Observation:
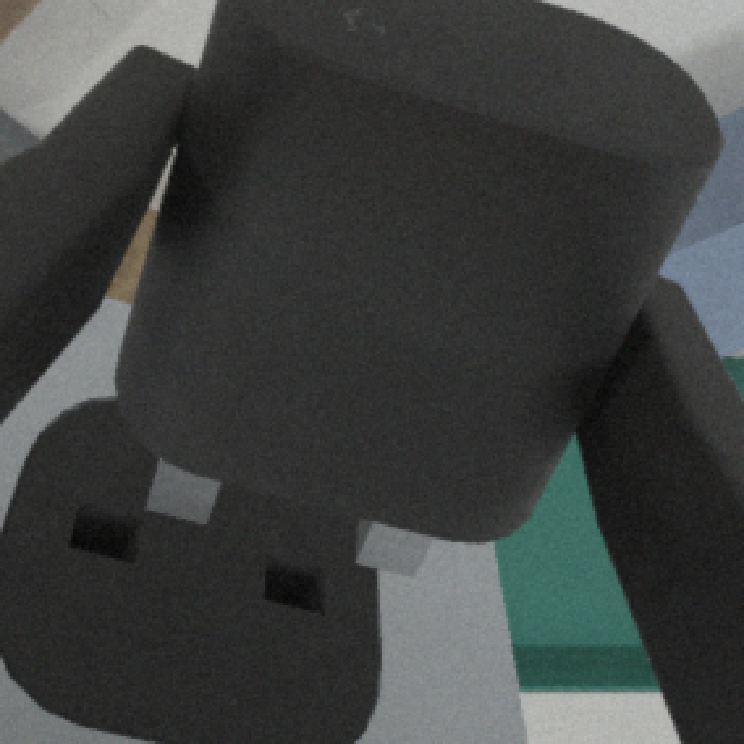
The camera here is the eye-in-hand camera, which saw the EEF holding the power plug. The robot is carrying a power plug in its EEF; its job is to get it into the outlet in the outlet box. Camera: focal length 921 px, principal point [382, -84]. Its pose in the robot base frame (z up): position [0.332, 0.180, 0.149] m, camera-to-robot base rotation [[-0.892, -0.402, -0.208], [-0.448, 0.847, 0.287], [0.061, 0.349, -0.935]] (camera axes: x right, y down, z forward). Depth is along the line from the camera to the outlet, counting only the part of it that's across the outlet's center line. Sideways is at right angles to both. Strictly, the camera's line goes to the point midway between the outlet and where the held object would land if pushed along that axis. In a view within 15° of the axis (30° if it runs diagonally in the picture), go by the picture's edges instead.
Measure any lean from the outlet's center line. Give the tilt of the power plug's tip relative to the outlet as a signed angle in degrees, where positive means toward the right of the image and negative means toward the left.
+7.8°

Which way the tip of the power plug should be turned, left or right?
It should be turned to the left.

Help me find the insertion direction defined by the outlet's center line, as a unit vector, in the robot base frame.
[0.00, 1.00, 0.00]

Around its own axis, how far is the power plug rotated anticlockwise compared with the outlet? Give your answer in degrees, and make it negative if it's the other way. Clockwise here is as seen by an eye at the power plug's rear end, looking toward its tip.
-5.4

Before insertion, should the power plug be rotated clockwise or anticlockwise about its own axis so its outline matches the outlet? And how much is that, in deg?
anticlockwise, 5.4 degrees

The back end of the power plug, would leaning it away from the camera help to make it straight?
Yes

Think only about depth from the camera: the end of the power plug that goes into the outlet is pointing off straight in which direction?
Away from the camera

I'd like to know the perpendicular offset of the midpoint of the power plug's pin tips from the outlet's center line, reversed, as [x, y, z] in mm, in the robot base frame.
[4.3, 0.0, -3.3]

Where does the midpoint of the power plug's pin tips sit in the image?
[282, 528]

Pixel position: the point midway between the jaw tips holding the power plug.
[389, 226]

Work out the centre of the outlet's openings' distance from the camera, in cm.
12.4 cm

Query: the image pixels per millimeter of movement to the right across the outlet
9.4

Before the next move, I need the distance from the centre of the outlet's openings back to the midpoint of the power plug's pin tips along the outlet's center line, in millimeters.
12 mm

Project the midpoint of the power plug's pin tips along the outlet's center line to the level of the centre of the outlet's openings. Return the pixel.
[237, 599]

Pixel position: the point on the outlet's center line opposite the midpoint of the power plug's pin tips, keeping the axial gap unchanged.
[246, 487]
